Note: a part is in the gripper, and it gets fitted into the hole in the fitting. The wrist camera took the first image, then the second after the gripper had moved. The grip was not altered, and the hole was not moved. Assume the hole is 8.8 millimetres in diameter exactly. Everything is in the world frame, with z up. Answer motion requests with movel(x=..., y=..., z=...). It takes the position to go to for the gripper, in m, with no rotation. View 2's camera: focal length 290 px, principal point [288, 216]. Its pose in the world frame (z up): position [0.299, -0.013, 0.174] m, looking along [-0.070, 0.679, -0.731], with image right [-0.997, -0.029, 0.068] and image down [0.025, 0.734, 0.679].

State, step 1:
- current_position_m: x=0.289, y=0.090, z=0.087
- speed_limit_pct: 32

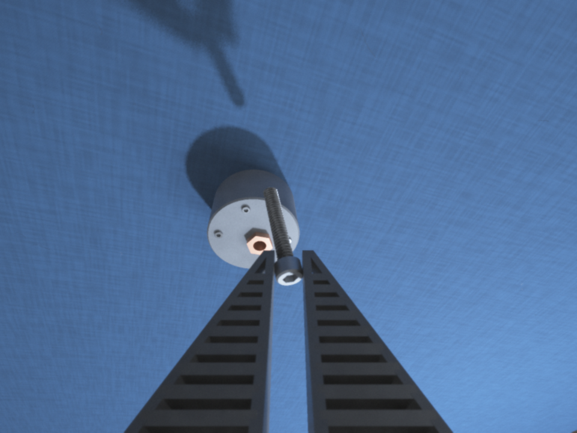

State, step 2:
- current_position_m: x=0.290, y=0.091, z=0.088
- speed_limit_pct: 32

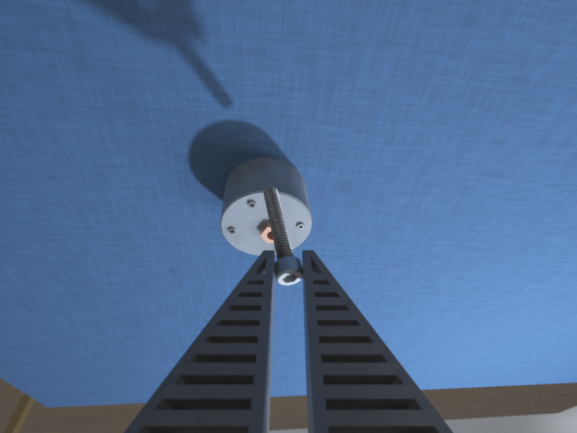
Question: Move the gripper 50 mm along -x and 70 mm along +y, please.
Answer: movel(x=0.240, y=0.161, z=0.088)

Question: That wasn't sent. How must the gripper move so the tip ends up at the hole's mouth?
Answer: movel(x=0.288, y=0.129, z=0.086)

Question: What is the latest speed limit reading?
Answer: 32%
